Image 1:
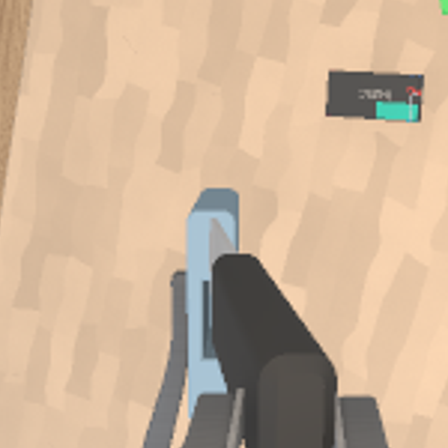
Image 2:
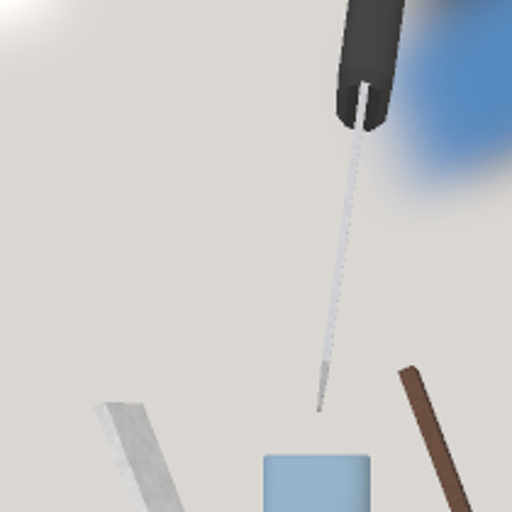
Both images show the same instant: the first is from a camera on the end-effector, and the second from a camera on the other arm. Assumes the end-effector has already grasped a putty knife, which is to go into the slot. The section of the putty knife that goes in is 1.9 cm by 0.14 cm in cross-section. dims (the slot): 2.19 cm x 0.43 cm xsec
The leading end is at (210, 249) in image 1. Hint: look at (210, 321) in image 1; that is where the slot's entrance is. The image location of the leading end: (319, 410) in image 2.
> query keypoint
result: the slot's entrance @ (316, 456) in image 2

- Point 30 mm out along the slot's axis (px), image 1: (204, 353)
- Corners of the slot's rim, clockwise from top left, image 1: (202, 282), (218, 282), (218, 359), (203, 359)
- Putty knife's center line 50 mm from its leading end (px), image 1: (232, 294)
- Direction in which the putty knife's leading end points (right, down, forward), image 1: [-0.18, -0.24, 0.95]
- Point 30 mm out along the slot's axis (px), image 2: (316, 265)
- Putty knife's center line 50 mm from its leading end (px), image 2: (356, 142)
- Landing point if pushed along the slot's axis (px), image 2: (319, 458)
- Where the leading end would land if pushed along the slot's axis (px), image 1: (212, 243)

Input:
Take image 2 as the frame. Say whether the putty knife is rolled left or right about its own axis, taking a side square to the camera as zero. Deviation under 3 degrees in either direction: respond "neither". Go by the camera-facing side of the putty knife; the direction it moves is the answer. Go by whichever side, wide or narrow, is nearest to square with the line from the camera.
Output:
neither

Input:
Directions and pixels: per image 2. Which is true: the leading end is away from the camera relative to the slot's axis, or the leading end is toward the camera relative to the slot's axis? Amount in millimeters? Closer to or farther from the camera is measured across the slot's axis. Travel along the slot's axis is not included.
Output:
Away, 21.5 mm

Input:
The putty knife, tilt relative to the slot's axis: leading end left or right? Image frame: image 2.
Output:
Left

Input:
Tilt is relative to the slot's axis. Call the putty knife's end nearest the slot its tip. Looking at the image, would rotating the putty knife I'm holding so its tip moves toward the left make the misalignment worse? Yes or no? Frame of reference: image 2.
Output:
Yes

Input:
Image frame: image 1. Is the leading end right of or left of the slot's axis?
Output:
Right

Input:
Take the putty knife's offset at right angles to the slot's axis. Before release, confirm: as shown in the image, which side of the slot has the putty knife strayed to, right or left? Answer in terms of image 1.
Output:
Right
